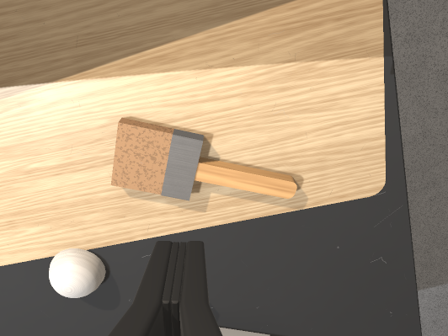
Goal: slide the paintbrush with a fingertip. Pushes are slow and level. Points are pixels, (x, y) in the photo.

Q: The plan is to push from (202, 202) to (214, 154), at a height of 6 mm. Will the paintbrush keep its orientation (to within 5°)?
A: No.
